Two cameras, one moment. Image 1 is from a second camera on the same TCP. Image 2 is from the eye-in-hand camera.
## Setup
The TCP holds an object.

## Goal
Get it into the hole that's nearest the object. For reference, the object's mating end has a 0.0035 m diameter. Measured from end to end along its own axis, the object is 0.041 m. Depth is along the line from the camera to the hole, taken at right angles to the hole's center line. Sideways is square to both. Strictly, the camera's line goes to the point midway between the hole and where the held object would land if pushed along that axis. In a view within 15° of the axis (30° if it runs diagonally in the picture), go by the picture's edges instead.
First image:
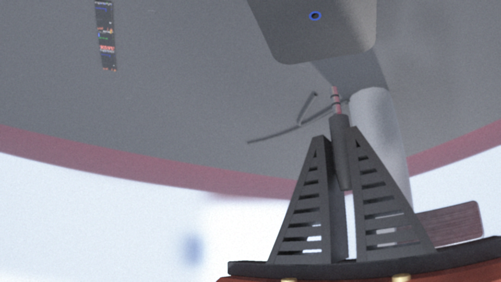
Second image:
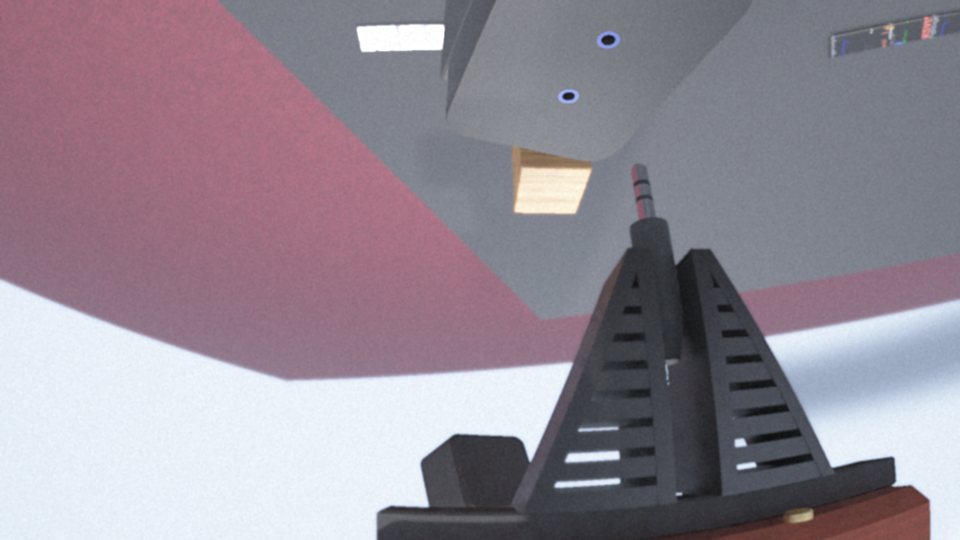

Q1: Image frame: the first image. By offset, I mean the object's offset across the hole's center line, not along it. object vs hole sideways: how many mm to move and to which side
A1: 1 mm, left
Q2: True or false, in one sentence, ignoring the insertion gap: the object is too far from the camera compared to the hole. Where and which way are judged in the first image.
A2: True, it is too far from the camera.
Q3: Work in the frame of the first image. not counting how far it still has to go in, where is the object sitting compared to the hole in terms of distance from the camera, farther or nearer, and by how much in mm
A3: farther, 2 mm
